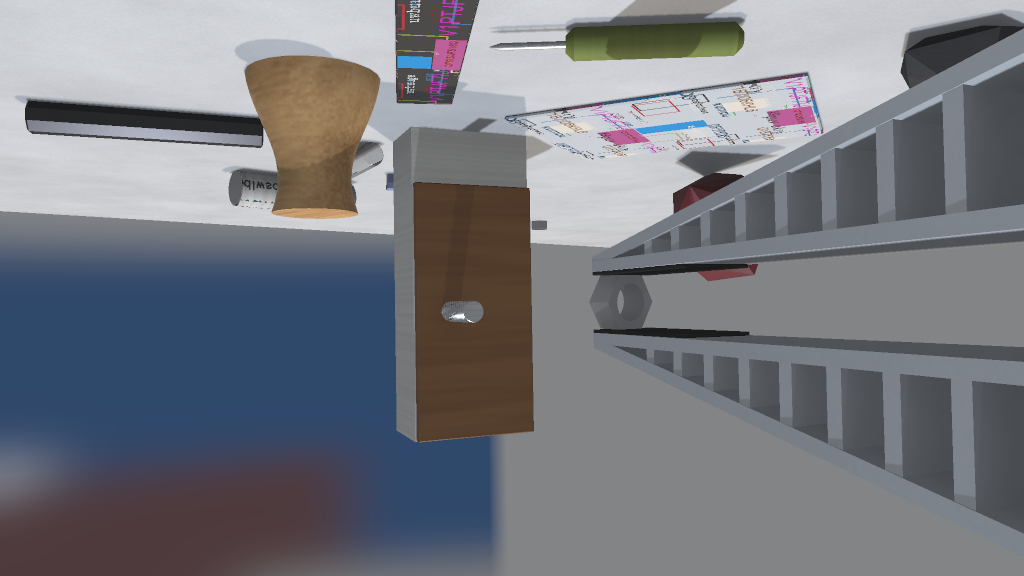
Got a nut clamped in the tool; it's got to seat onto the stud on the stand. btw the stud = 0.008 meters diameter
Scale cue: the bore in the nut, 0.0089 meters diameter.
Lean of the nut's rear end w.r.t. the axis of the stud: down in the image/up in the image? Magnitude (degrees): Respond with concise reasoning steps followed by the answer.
Leading end at [610, 301]
10 mm back along its center line: [640, 302]
If it were straight, that would be at [633, 301]
The difference has a component of 1.1 px down in the image
At about 4.3 px/mm, that's 1.1 / 4.3 = 0.3 mm
Its rear end leans asin(0.3 / 10) = 2° that way, so its leading end points up in the image
Final answer: down, 2 degrees
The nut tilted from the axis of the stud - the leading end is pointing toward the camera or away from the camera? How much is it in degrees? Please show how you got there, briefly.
If it were straight, the nut would be seen about 31° from end-on
It's seen about 44° from end-on
Its rear end leans 44 - 31 = 13° away from the camera, so its leading end points toward the camera
Final answer: toward, 13 degrees
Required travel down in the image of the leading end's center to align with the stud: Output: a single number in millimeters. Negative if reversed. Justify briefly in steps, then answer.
Leading end at [610, 301], stud at [473, 311]
Gap along the axis ≈ 91.1 mm
Pushed straight on, it lands at [479, 304]
Its miss has a component of 7.7 px up in the image
Scale that way ≈ 2.78 px/mm
Offset = 7.7 / 2.78 = 2.8 mm
Final answer: +2.8
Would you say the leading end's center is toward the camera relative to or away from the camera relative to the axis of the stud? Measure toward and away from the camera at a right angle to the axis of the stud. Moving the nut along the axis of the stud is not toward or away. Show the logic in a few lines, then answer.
Leading end at [610, 301], stud at [473, 311]
Gap along the axis ≈ 91.1 mm
Pushed straight on, it lands at [479, 304]
Its miss has a component of 5.5 px away from the camera
Scale that way ≈ 2.61 px/mm
Offset = 5.5 / 2.61 = 2.1 mm
Final answer: away
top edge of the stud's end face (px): [473, 301]
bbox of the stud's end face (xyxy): [463, 301, 483, 322]
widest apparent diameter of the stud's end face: 21 px
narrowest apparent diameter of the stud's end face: 20 px
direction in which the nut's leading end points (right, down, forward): [-0.59, 0.00, 0.81]
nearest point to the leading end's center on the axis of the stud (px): [603, 313]
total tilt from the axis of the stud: 13 degrees
